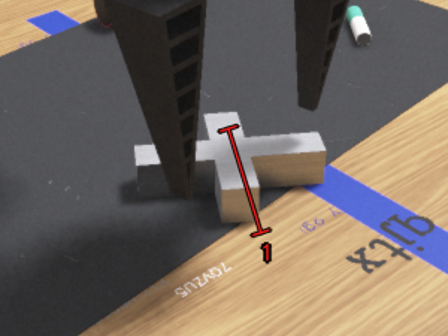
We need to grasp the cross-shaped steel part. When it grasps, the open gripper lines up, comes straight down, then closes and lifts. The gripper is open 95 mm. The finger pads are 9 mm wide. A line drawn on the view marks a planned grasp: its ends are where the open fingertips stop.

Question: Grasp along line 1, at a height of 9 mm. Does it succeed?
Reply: Yes
